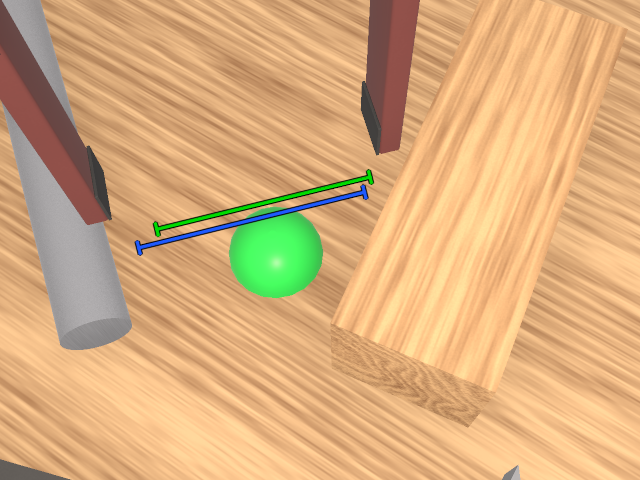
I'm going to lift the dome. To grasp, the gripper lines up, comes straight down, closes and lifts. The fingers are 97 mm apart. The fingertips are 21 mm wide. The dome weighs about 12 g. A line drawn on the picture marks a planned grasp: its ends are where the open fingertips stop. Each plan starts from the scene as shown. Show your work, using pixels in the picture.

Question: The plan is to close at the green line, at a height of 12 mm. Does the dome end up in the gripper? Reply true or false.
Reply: Open fingertips: [156, 229] and [369, 177]
Way in: clear.
The fingers overlap it by 6 mm from their tips.
They meet a corner or a slope.
That's too steep for friction to hold.
Answer: false

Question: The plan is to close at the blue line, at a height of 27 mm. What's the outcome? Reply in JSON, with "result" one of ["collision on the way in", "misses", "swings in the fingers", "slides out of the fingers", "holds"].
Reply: Open fingertips: [138, 247] and [364, 192]
Way in: clear.
Between the pads: nothing. They close 6 mm short of it.
Answer: {"result": "misses"}
